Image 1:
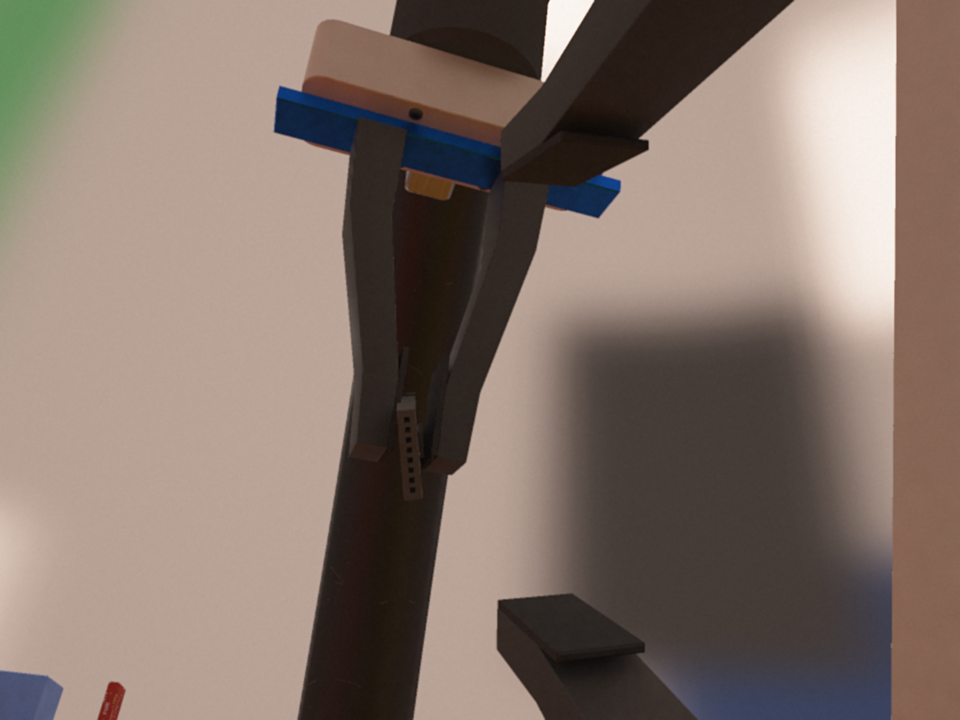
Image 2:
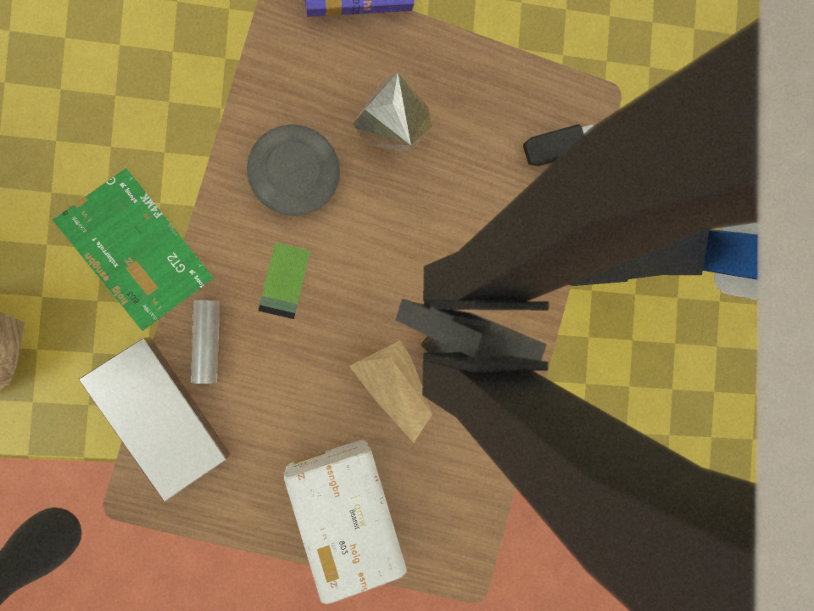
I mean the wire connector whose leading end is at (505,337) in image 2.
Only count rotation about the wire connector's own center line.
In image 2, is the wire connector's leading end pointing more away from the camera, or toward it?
Away

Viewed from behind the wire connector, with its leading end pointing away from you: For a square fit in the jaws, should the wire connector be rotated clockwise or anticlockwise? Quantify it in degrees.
17° anticlockwise
